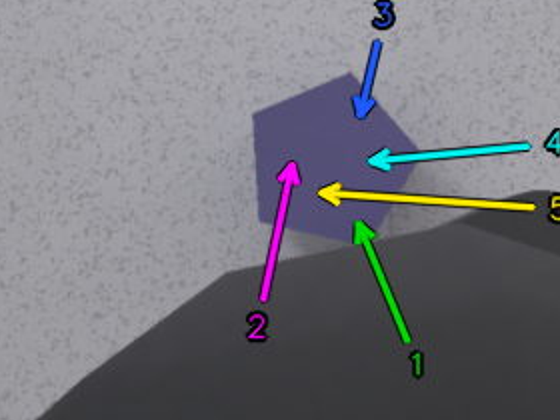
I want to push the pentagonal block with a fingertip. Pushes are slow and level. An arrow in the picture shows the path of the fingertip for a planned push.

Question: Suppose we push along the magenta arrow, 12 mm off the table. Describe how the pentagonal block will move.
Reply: It slides, and turns clockwise by about 30° (seen from above).
